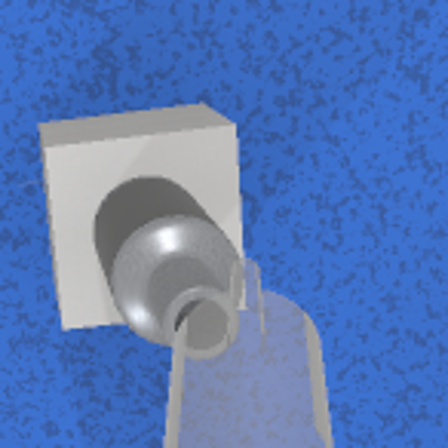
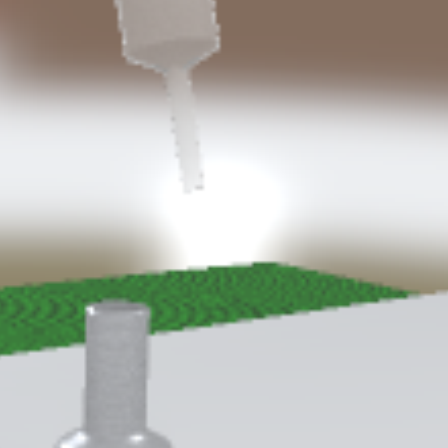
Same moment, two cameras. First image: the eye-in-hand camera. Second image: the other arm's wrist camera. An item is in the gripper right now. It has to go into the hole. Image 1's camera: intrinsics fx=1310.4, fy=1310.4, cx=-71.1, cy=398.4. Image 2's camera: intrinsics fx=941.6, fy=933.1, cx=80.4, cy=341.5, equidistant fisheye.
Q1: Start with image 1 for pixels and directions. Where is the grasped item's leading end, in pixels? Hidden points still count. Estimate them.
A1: (245, 270)
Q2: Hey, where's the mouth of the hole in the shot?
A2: (201, 324)
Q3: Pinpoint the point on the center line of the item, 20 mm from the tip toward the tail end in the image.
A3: (246, 344)
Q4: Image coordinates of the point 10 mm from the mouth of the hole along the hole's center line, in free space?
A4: (213, 344)
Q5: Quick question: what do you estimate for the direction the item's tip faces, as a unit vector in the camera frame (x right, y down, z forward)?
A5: [0.20, -0.48, 0.86]
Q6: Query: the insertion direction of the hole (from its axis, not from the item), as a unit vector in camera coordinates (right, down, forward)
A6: [0.05, -0.31, 0.95]
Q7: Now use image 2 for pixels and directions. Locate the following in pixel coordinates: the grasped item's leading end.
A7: (194, 189)
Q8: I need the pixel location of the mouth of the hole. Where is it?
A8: (117, 306)
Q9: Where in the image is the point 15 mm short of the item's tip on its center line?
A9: (180, 95)
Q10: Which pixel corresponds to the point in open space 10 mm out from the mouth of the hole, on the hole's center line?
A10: (119, 245)
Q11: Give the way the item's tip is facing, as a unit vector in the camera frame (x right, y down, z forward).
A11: [0.14, 0.99, 0.05]
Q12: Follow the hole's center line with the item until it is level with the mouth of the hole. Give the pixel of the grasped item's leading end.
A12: (190, 313)
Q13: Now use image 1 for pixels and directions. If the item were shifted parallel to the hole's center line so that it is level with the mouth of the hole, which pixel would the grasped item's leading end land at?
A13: (218, 238)
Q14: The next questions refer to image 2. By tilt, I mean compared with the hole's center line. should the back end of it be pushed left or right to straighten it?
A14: right
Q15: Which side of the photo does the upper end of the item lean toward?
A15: The left.
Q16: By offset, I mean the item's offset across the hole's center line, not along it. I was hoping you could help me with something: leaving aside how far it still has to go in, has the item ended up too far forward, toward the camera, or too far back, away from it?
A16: forward
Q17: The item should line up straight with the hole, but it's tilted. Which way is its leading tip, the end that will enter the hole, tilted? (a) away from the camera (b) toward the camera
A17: b
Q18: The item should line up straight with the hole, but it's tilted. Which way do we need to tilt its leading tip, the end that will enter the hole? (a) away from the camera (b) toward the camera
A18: a
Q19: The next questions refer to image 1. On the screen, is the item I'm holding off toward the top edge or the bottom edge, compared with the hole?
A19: top
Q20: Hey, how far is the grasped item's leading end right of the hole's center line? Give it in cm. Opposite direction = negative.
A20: 0.15
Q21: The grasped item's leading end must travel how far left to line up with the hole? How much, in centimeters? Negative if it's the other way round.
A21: 0.15
